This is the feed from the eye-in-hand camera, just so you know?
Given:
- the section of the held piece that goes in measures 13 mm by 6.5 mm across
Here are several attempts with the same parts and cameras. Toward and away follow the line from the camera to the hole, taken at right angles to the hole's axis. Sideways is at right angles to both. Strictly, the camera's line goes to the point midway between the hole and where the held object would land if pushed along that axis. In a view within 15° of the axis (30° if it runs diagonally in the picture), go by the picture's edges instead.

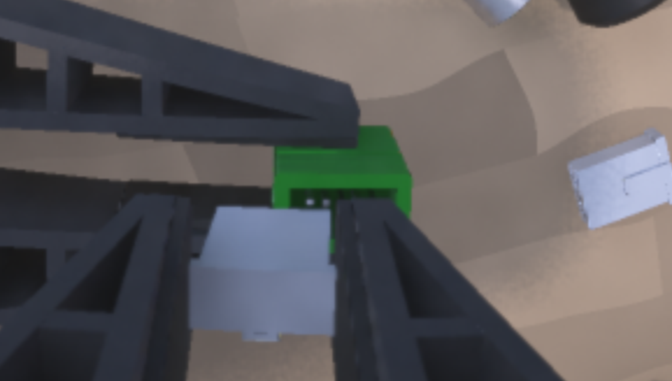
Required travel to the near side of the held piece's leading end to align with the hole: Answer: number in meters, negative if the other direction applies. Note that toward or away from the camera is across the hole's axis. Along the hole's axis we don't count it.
-0.002
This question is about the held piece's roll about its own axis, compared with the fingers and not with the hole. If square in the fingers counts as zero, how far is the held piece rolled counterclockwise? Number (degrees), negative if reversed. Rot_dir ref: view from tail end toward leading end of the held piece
0
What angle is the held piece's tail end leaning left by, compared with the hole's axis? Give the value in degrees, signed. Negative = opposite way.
4
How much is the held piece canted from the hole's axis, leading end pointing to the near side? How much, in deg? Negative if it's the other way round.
0

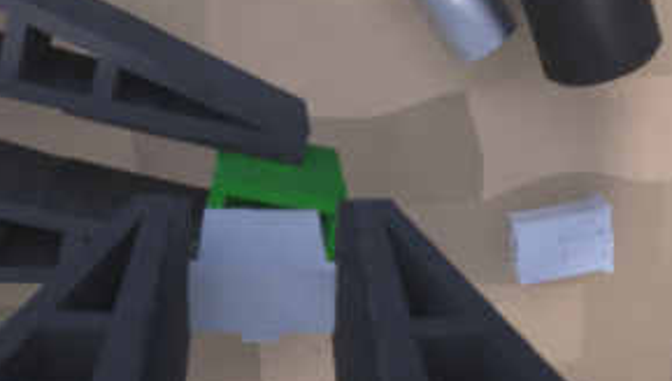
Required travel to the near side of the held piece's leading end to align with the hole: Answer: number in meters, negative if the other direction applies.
-0.002
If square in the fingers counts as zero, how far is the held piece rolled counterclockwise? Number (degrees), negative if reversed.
0
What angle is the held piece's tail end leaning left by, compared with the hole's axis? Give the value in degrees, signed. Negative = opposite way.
-1
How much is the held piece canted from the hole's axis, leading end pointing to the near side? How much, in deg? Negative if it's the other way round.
-1

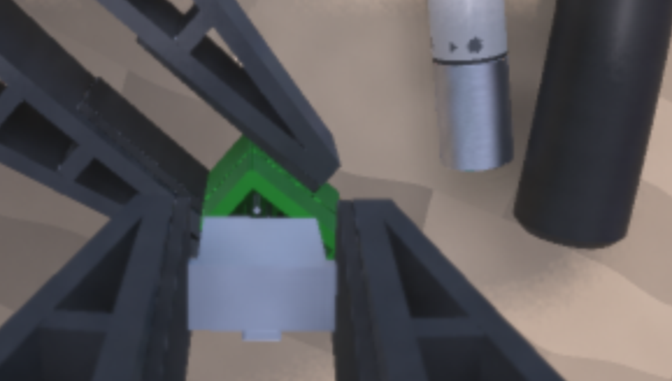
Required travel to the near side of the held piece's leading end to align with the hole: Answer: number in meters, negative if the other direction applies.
-0.004
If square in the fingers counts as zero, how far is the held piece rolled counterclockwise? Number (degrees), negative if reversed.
0
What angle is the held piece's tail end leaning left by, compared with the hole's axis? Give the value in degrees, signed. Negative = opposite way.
-1
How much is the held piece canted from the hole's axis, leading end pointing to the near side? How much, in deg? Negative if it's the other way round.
-4

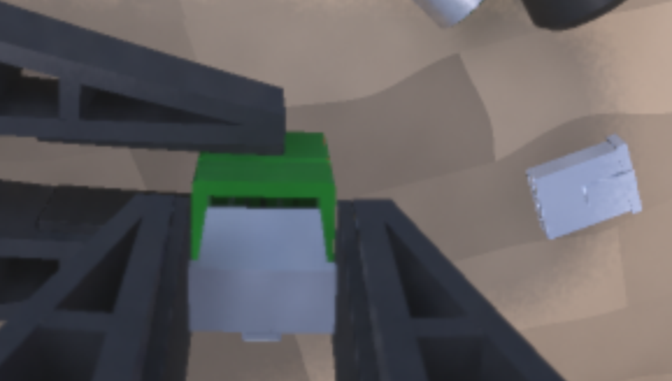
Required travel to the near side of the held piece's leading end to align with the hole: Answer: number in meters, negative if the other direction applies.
0.000
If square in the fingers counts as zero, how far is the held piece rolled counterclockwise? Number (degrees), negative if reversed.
0
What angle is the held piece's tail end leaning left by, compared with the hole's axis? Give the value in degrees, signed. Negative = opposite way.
0
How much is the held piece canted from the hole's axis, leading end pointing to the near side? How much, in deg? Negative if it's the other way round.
0

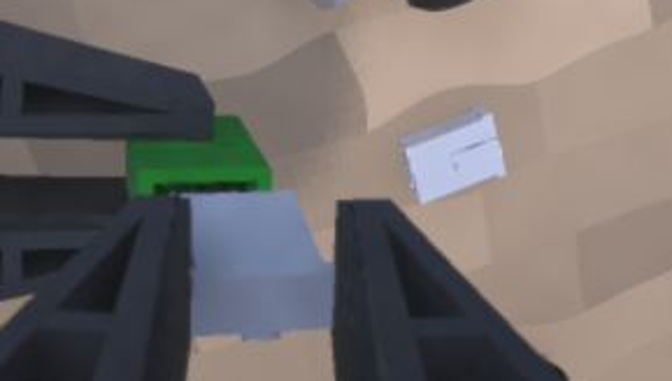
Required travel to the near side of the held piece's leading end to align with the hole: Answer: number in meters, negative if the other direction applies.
-0.003
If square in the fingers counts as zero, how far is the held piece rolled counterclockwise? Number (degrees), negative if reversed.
-1
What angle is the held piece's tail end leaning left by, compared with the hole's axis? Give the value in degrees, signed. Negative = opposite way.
4
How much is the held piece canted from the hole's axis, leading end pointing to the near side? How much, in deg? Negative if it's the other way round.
5

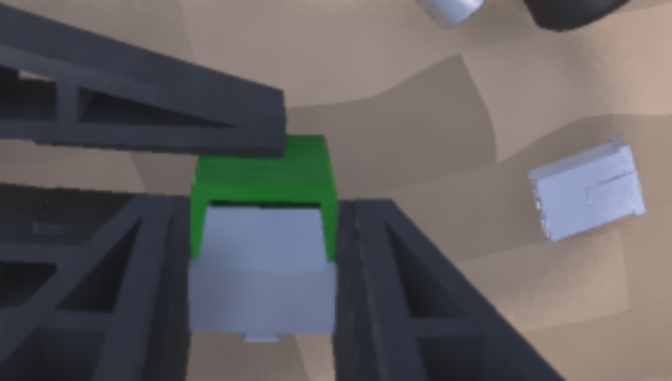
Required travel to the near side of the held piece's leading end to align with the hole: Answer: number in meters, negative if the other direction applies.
0.000
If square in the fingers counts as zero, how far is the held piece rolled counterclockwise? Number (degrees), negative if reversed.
0
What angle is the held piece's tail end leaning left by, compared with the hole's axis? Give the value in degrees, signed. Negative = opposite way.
0
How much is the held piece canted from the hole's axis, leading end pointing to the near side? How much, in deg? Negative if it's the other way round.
0

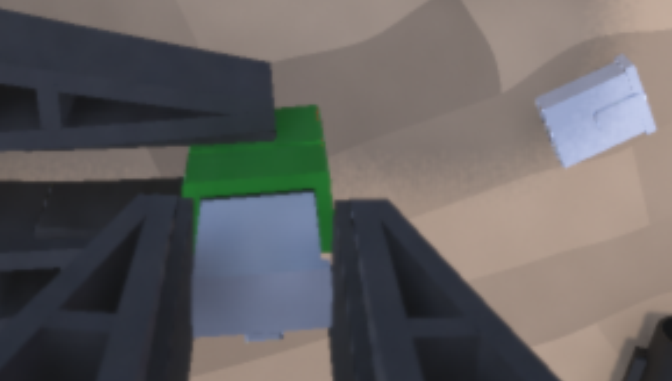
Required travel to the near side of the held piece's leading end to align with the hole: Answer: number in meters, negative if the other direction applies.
0.000
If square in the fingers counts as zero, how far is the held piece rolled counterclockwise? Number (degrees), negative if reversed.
6
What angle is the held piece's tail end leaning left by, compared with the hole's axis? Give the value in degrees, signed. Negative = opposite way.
0
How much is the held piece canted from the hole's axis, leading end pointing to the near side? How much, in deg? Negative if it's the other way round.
0

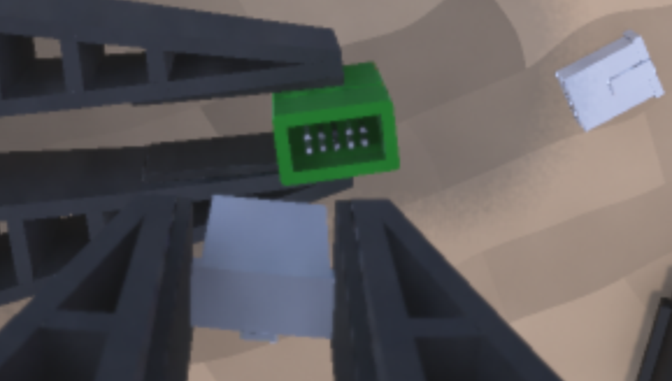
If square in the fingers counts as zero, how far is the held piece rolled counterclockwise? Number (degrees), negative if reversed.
-4
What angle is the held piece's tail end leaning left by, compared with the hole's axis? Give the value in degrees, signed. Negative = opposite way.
2
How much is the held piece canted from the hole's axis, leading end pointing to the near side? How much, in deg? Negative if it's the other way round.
2
